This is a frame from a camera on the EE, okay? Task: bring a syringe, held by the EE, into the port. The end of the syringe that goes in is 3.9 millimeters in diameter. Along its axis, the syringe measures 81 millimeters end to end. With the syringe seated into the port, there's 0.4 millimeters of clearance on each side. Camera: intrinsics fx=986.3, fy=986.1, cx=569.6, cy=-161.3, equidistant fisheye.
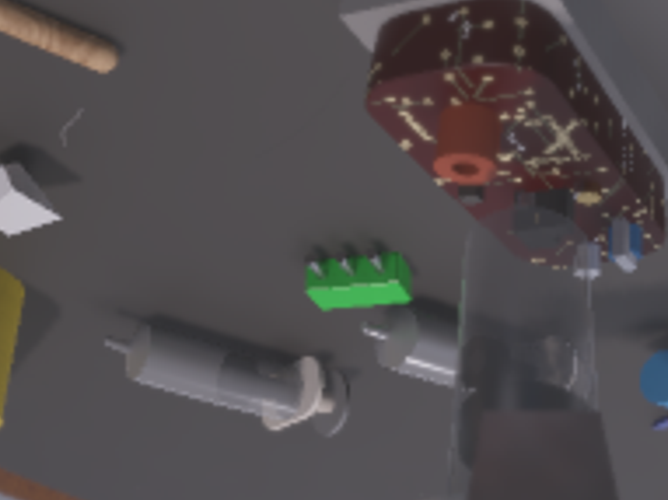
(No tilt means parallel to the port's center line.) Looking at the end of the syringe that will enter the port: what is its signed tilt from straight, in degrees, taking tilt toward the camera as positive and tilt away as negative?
-19.5°
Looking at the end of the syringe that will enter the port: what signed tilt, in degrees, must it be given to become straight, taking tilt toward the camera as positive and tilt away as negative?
19.5°
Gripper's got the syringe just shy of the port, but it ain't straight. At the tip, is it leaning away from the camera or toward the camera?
Away
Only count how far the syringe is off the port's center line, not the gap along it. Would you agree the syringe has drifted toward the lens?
No
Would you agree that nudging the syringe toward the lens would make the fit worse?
No
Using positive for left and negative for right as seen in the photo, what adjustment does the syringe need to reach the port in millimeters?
+10 mm
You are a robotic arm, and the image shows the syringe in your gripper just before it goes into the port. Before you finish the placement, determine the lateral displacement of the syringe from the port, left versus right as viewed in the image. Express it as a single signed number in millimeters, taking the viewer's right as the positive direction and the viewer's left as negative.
+10 mm
